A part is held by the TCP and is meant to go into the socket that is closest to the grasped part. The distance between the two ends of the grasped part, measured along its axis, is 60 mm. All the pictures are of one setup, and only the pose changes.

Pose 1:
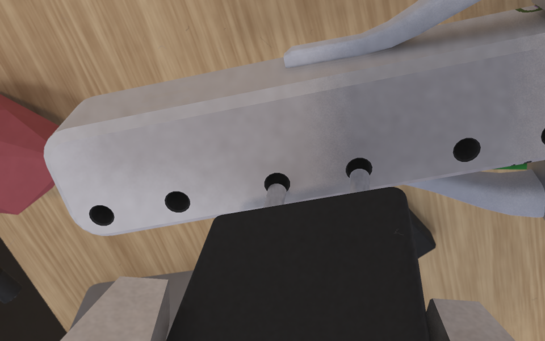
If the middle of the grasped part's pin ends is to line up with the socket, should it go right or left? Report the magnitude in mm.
Right, 0.2 mm

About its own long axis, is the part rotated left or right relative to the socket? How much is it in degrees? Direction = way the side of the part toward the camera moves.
Left, 4 degrees

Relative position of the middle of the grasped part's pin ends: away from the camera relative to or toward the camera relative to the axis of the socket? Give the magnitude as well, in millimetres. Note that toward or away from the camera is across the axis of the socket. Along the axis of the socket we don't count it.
Away, 0.1 mm
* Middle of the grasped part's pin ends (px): [317, 183]
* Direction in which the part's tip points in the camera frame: [0.14, -0.51, 0.85]

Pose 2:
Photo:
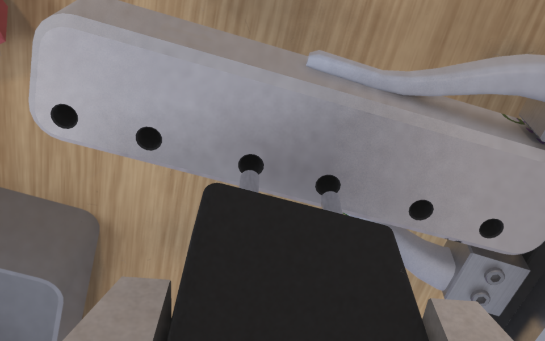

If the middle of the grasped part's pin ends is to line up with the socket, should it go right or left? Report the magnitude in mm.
0.0 mm

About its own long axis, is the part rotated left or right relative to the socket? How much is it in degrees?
0 degrees

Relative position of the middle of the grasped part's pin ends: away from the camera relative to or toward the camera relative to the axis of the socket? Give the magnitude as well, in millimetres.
0.0 mm
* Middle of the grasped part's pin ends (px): [290, 187]
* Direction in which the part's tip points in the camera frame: [0.01, -0.49, 0.87]

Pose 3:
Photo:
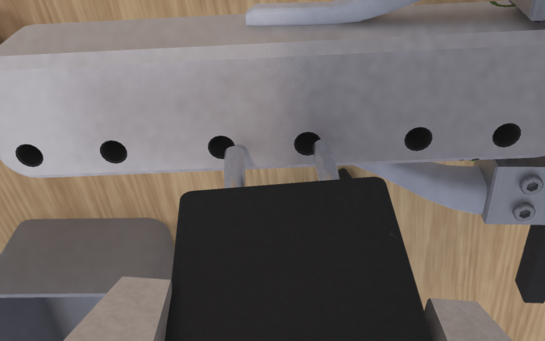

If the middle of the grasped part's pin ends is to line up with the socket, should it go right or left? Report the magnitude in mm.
Left, 3.0 mm

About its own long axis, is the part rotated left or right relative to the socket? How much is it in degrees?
Left, 1 degree

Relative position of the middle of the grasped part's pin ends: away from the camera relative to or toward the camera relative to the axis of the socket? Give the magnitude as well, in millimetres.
Toward, 0.6 mm
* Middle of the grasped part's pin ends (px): [278, 148]
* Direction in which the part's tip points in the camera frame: [-0.05, -0.69, 0.73]

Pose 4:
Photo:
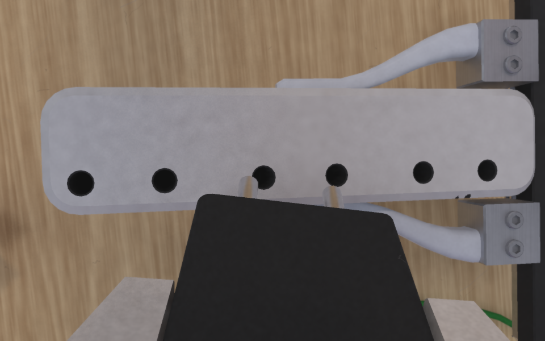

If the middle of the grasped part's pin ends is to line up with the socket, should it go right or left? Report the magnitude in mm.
Right, 5.8 mm

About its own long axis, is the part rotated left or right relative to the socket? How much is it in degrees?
Right, 6 degrees

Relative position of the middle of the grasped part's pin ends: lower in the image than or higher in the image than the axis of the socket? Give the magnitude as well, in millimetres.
Lower, 2.2 mm
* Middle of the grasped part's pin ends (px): [290, 187]
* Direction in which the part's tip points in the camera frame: [0.01, -0.49, 0.87]

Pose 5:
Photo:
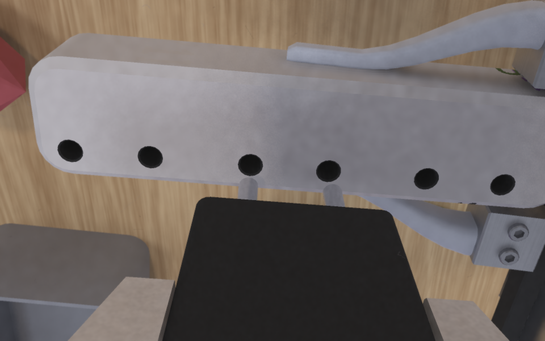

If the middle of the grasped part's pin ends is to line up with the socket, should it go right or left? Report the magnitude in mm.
0.0 mm

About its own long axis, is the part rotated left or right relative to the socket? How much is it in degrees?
0 degrees

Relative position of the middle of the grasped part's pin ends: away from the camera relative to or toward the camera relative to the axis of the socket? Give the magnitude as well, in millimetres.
0.0 mm
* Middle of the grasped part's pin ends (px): [290, 188]
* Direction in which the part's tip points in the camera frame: [0.01, -0.49, 0.87]

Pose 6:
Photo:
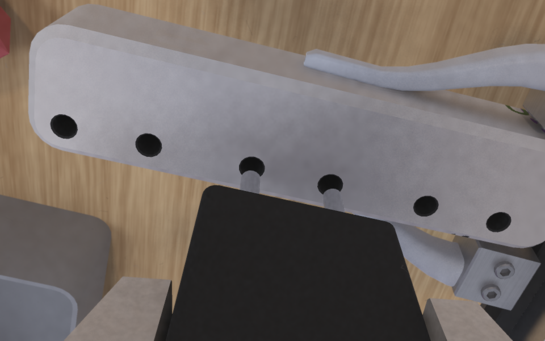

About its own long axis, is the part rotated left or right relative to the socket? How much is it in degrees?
0 degrees

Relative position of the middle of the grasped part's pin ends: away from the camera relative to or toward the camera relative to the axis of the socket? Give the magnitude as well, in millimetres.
Toward, 0.1 mm
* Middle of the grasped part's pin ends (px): [291, 186]
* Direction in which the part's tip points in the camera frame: [0.02, -0.49, 0.87]

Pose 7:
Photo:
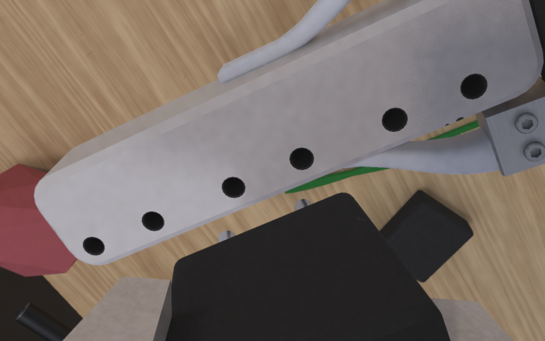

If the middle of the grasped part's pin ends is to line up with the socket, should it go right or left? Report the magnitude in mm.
Left, 0.8 mm

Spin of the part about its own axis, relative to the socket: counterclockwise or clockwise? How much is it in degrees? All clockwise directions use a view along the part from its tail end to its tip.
Clockwise, 4 degrees

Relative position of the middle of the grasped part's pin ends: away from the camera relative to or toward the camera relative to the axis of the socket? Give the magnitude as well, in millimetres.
Away, 6.0 mm
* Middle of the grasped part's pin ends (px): [265, 222]
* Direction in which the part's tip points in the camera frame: [-0.11, -0.29, 0.95]

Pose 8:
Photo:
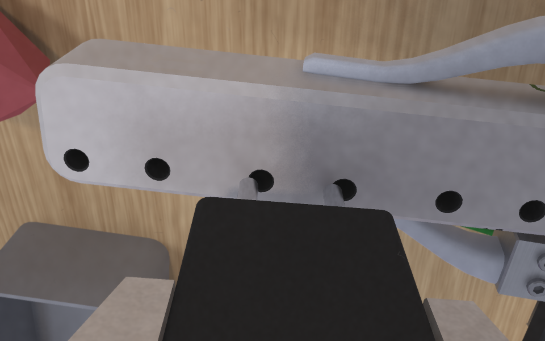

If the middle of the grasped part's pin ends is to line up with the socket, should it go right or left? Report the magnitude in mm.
Right, 2.6 mm

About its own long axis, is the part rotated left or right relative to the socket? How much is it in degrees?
0 degrees

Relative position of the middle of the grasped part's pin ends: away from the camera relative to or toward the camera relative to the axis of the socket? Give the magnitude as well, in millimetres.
Toward, 0.2 mm
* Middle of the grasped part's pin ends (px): [290, 188]
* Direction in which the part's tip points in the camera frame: [0.01, -0.49, 0.87]
